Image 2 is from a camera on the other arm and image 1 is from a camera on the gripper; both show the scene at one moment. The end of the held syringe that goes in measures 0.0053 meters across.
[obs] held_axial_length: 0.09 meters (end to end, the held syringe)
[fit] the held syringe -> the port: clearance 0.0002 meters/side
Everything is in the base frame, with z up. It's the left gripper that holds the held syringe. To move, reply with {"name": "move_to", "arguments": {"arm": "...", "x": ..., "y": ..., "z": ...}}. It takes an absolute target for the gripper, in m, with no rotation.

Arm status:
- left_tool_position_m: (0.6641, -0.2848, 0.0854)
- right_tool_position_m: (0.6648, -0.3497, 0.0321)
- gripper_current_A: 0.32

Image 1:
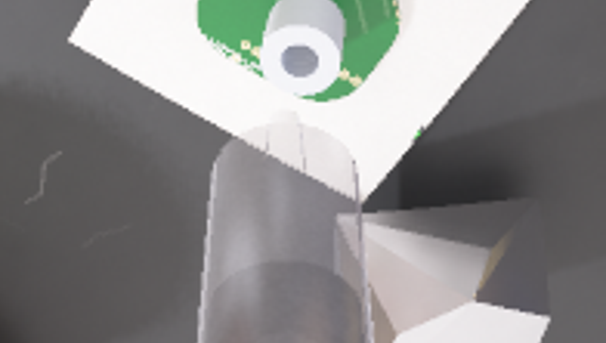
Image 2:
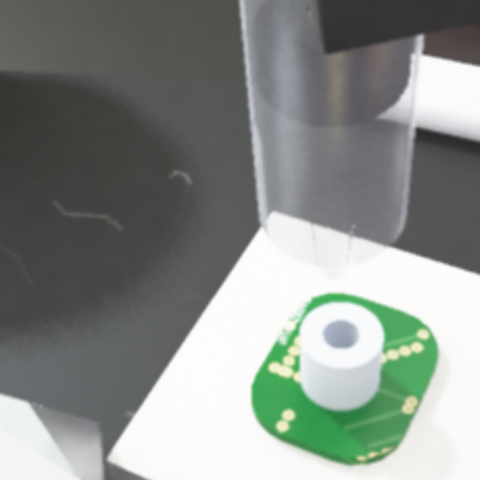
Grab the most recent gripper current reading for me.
0.32 A
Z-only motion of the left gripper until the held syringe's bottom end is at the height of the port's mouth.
{"name": "move_to", "arguments": {"arm": "left", "x": 0.6641, "y": -0.2848, "z": 0.0717}}
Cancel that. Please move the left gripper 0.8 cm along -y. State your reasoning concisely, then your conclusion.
Now at (0.6641, -0.2848, 0.0854)
Move by (0.0000, -0.0080, 0.0000)
x: 0.6641 + 0.0000 = 0.6641
y: -0.2848 - 0.0080 = -0.2928
z: 0.0854 + 0.0000 = 0.0854
Answer: {"name": "move_to", "arguments": {"arm": "left", "x": 0.6641, "y": -0.2928, "z": 0.0854}}
